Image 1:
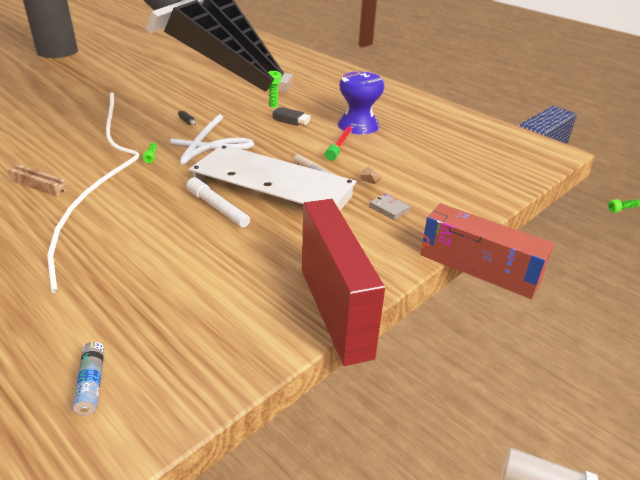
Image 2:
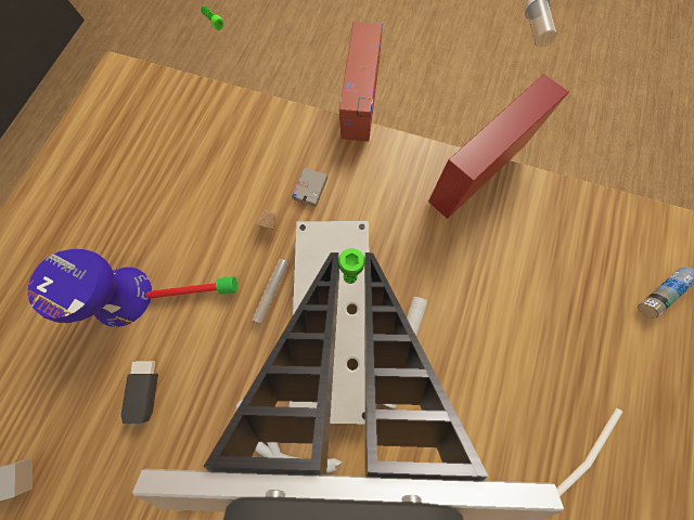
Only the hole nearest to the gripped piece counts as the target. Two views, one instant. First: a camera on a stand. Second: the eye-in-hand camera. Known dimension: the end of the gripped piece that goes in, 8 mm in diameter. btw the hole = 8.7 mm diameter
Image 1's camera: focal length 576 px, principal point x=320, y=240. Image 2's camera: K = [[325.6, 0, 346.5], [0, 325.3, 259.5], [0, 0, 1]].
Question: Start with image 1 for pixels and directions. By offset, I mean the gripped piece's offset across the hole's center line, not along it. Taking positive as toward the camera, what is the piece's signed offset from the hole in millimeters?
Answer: +4.2 mm
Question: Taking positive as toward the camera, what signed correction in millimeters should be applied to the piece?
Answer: -4.2 mm
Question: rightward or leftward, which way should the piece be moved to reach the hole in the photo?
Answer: leftward
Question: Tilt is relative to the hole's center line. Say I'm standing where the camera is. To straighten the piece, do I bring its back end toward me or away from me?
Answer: Away
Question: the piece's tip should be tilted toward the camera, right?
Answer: yes
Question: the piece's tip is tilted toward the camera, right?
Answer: no
